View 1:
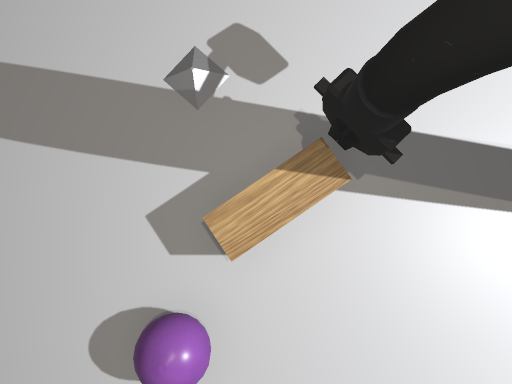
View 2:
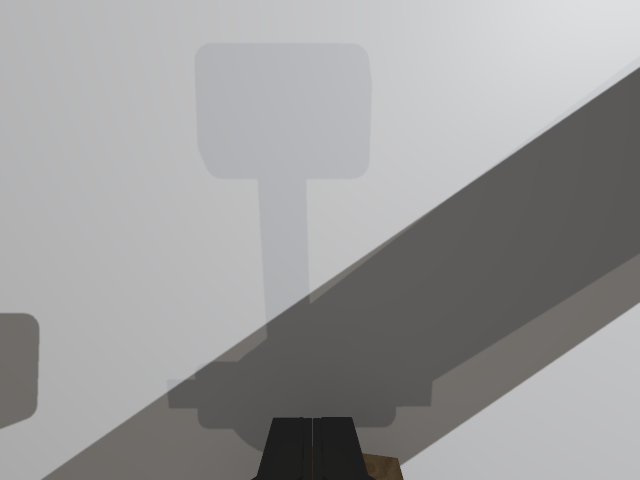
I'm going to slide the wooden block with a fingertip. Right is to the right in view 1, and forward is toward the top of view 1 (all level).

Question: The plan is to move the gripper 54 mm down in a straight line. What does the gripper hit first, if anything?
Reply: The table
